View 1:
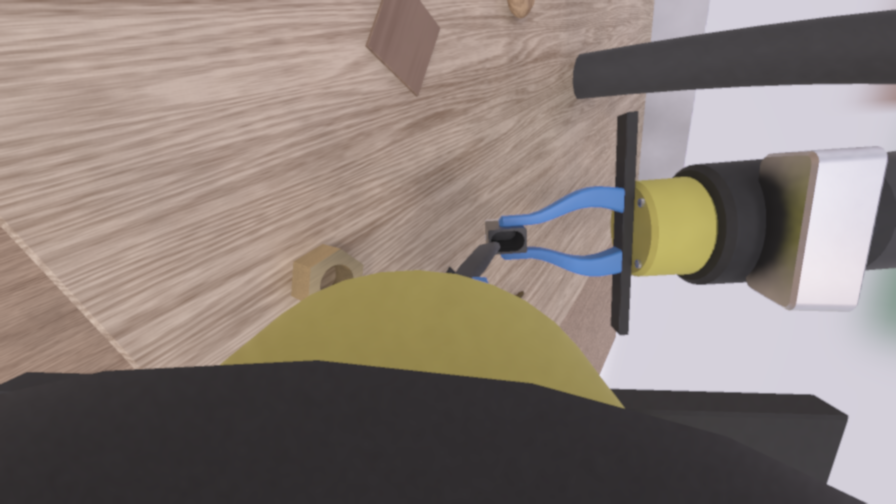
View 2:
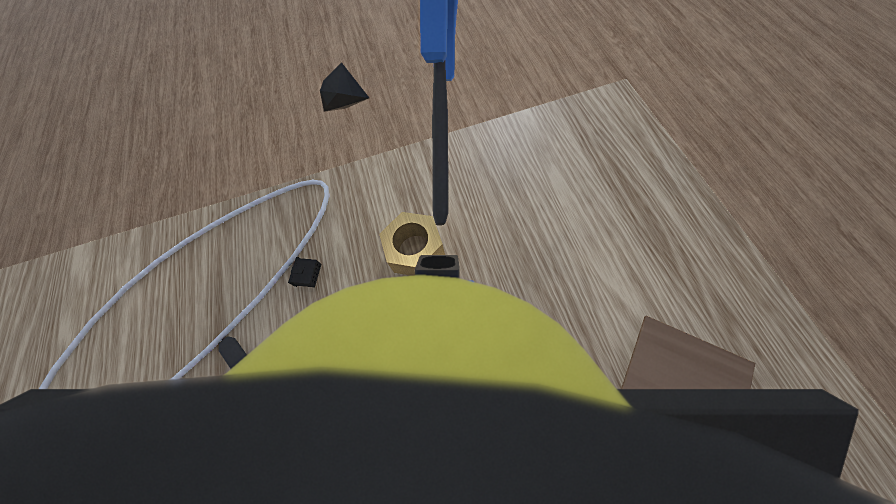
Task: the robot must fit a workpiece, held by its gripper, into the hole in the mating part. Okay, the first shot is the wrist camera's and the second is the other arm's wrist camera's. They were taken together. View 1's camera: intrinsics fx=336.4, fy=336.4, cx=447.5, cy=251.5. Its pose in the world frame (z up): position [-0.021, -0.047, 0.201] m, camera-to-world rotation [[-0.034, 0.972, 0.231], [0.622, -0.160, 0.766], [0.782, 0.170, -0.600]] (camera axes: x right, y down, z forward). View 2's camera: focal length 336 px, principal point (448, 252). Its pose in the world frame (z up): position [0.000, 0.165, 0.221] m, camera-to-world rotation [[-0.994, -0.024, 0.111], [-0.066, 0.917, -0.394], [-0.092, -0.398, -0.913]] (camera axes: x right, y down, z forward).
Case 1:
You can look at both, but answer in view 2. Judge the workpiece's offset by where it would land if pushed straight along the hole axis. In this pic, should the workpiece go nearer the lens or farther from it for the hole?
Nearer
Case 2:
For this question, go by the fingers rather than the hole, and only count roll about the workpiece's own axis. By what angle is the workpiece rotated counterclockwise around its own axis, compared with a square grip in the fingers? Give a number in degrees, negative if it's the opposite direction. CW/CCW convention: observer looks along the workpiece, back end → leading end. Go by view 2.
16
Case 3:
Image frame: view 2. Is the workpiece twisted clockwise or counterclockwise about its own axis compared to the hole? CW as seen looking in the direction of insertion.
counterclockwise
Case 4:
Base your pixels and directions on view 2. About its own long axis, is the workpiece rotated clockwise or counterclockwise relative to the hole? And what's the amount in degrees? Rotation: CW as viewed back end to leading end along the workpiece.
9° counterclockwise
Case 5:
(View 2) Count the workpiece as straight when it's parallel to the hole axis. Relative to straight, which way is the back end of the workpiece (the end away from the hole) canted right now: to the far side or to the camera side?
Far side
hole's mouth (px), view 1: (507, 241)
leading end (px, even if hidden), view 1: (489, 246)
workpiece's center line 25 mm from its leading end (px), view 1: (480, 258)
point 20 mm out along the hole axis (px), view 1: (512, 249)
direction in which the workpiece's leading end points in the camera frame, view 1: [0.30, -0.25, 0.92]
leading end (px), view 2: (440, 224)
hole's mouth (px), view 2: (438, 261)
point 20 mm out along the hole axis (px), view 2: (437, 204)
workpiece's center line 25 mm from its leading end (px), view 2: (440, 158)
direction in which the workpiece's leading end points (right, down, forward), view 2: [0.01, 1.00, -0.04]
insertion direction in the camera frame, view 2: [0.00, 0.98, 0.21]
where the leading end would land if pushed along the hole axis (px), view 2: (440, 255)
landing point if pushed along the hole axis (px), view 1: (488, 241)
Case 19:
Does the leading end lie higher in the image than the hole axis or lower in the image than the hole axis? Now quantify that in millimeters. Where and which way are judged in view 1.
0.2 mm lower
